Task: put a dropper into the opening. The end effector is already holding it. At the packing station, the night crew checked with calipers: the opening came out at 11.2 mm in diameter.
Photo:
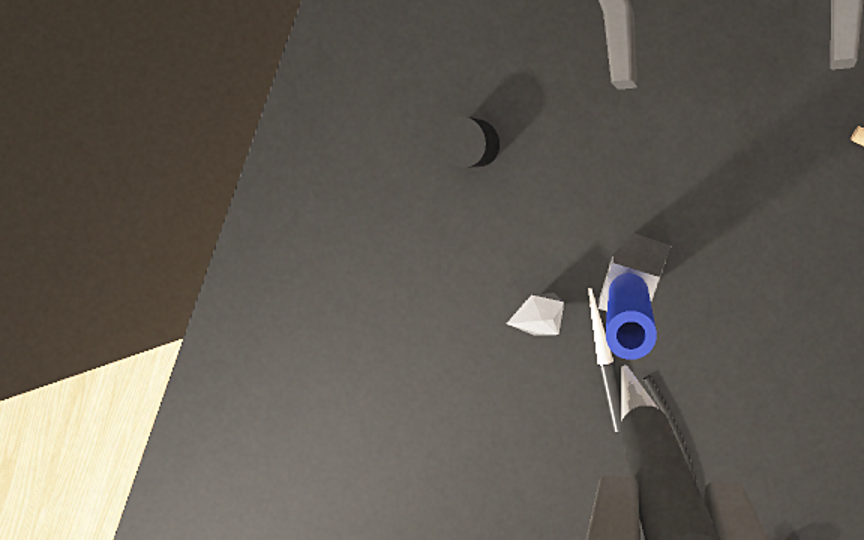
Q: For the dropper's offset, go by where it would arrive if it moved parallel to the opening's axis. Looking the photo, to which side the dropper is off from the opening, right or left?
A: Left
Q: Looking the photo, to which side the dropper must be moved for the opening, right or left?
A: Right
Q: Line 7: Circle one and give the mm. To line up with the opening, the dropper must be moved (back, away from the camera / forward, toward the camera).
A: Back, away from the camera, 4.6 mm
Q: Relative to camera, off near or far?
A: Near
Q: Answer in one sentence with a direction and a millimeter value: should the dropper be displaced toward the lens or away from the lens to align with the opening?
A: It should be displaced 4.6 mm away from the lens.
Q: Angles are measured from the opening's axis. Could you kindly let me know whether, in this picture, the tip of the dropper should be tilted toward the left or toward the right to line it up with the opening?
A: The tip should be tilted toward the right.
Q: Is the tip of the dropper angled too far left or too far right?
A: Too far left
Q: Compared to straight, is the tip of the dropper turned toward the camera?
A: No
